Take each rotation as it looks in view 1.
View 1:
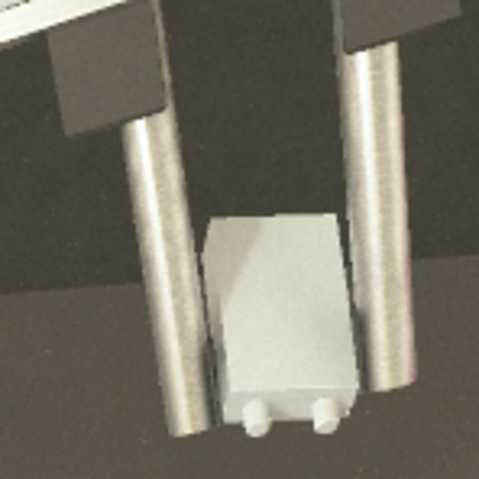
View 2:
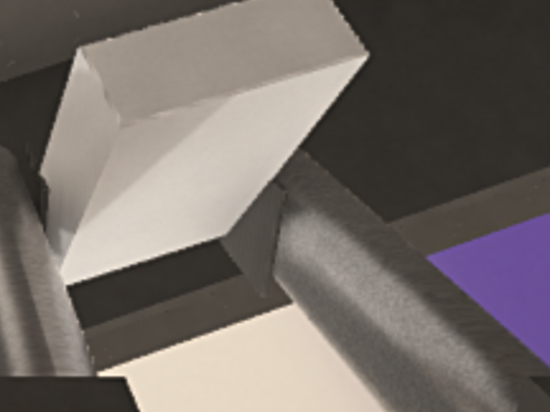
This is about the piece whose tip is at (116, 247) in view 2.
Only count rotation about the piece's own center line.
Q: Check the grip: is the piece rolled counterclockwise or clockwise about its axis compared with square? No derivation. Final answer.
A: Clockwise
